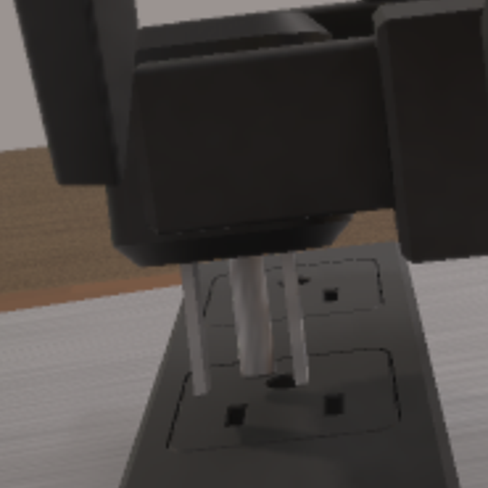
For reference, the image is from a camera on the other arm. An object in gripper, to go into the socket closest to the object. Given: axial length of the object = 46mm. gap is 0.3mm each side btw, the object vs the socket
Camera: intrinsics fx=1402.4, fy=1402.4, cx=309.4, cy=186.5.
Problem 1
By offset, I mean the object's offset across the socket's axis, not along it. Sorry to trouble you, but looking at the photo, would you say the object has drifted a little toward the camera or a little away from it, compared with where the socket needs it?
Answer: toward
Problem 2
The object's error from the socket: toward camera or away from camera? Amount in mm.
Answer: Toward camera, 3.4 mm.
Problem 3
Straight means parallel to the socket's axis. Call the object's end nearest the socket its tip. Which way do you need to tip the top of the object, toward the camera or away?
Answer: toward
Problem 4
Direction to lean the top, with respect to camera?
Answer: Toward the camera.
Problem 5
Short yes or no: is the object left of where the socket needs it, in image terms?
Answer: Yes
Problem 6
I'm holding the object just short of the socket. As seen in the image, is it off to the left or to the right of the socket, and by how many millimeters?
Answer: To the left, 3.7 mm
